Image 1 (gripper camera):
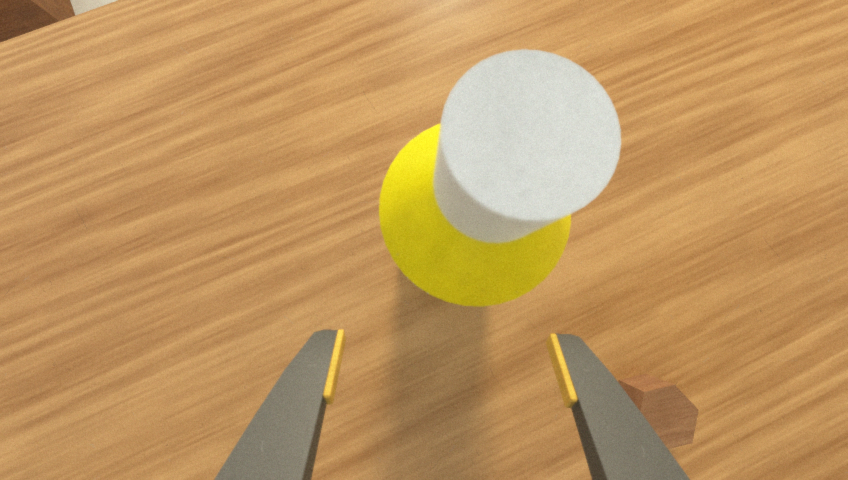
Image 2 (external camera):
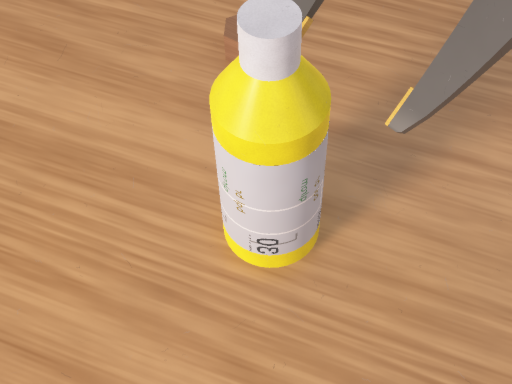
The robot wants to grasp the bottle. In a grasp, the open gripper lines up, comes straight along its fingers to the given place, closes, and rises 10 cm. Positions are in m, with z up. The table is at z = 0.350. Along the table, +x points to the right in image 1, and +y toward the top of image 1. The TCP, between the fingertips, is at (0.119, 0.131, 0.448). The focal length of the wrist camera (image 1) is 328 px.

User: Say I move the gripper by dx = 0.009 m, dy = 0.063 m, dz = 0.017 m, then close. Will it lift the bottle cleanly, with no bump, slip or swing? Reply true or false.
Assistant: true
